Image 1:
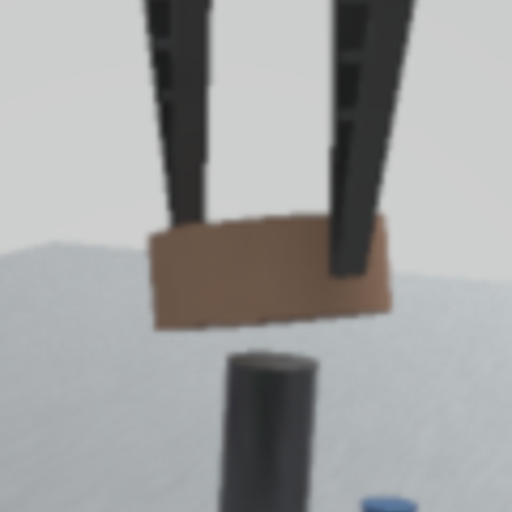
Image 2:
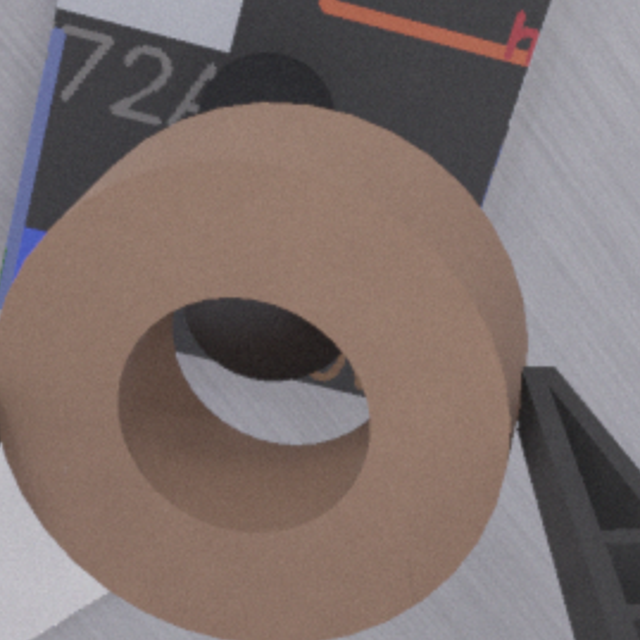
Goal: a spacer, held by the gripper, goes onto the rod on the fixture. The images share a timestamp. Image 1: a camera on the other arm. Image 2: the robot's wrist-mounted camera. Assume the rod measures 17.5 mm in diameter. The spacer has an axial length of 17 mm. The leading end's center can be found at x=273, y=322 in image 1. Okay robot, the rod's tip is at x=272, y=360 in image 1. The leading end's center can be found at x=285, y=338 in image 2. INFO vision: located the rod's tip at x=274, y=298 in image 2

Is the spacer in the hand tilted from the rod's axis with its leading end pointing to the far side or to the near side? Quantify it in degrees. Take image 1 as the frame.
near side, 10.8°
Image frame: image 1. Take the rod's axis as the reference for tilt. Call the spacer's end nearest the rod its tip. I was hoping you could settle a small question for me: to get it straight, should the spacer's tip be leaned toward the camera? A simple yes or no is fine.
No
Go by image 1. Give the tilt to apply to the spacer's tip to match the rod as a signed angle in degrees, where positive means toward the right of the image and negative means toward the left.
-7.9°
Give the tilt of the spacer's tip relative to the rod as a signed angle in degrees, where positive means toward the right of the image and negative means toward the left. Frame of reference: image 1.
+7.9°
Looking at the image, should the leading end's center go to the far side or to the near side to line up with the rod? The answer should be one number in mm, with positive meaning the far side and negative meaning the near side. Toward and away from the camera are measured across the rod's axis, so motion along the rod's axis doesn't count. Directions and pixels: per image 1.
1.4
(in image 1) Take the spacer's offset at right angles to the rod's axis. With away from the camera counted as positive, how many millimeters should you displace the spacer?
1.4 mm
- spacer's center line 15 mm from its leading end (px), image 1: x=266, y=239
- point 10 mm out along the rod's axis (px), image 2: x=276, y=339
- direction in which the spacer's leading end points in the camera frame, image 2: [0.23, -0.44, 0.87]
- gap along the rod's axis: 7.3 mm
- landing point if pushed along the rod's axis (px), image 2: x=283, y=308
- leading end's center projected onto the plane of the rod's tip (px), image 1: x=270, y=361
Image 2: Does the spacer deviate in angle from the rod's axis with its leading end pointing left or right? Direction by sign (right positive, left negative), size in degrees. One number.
13.3
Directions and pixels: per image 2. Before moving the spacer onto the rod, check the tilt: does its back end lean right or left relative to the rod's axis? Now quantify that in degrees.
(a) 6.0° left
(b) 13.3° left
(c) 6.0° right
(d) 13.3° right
b
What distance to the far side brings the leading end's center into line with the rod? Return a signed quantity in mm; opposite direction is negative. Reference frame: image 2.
-1.1
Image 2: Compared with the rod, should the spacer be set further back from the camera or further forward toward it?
Further forward
